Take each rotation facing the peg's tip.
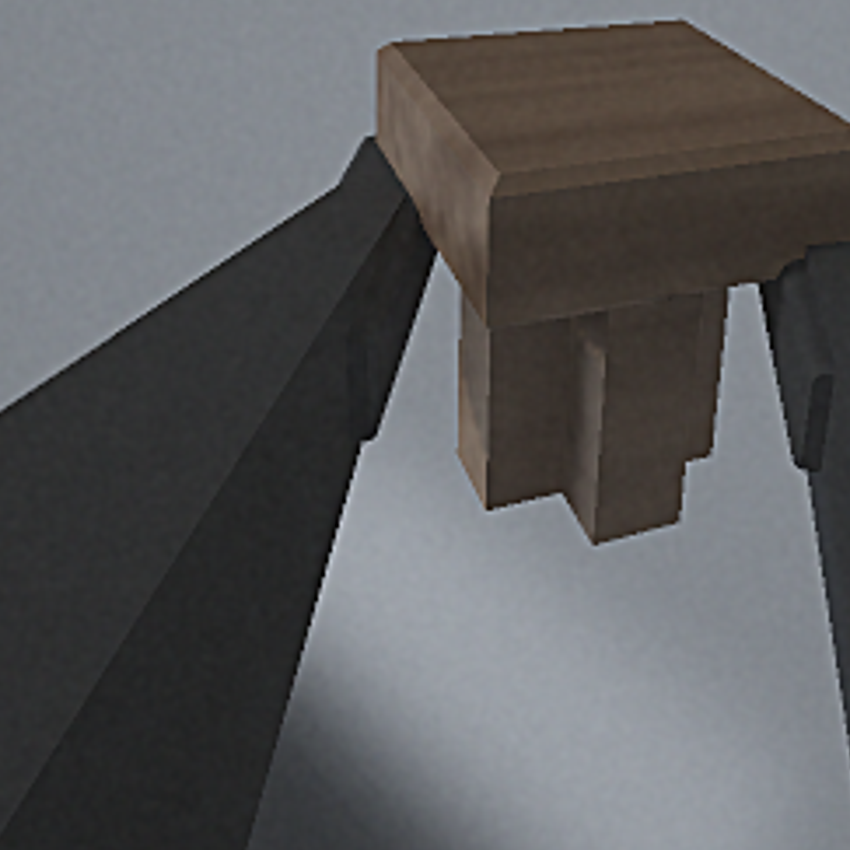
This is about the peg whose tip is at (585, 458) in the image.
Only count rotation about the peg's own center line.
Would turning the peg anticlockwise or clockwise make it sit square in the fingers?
anticlockwise
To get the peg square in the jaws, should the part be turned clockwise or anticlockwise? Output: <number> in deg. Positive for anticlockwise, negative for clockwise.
+25
